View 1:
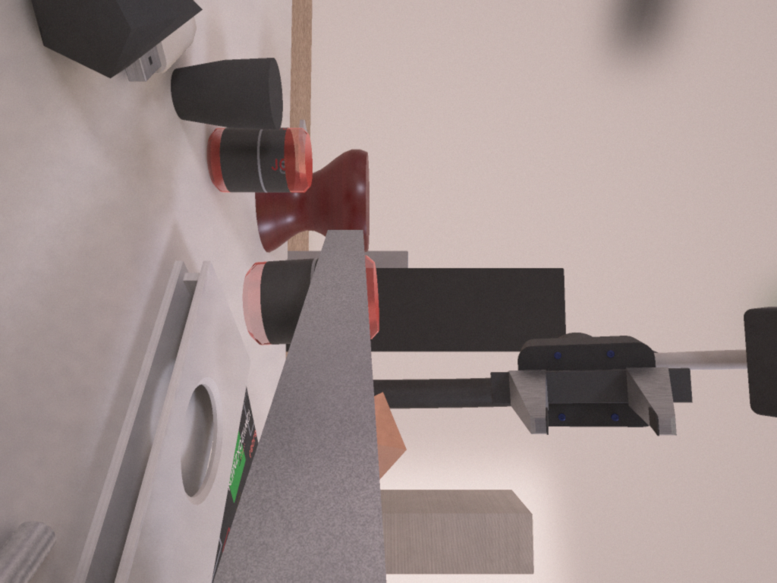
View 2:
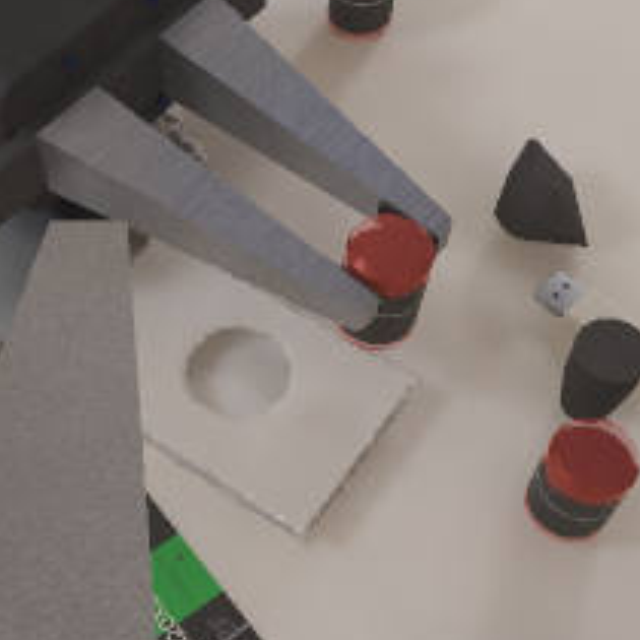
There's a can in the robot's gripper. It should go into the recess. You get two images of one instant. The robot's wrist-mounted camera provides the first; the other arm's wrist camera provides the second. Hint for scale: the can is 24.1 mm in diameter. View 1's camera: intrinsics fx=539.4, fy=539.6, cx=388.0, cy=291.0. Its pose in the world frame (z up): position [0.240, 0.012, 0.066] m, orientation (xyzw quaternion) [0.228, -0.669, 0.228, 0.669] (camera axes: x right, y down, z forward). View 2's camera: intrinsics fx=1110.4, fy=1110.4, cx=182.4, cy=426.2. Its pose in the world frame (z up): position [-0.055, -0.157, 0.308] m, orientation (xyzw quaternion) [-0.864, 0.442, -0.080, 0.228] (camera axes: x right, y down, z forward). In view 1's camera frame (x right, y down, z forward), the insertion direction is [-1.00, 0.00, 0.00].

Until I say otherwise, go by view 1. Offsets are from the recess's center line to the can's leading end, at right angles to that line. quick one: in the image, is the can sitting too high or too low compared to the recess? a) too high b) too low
a
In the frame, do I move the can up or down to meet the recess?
down
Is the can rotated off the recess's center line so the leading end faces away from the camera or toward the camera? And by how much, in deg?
2° away
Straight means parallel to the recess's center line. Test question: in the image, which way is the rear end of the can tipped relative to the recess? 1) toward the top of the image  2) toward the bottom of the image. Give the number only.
1
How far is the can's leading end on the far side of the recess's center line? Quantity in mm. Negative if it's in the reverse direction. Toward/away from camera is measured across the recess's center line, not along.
-10.9
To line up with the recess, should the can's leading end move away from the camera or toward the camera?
Away
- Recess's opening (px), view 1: (204, 439)
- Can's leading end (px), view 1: (253, 304)
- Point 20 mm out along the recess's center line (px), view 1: (271, 439)
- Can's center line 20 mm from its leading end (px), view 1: (321, 299)
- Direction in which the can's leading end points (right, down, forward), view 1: [-1.00, 0.06, 0.03]
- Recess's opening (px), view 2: (238, 368)
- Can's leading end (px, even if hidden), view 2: (372, 321)
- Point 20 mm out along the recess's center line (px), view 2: (237, 334)
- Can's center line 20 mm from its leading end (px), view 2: (382, 280)
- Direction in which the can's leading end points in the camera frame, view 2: [0.00, 0.49, 0.87]
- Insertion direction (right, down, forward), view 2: [0.06, 0.46, 0.88]
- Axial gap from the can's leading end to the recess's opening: 15.8 mm
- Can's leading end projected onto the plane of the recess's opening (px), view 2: (368, 349)
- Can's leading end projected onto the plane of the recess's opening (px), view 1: (198, 304)
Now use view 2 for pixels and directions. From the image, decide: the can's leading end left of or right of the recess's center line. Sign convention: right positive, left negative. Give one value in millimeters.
39.6
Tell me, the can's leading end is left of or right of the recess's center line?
Right
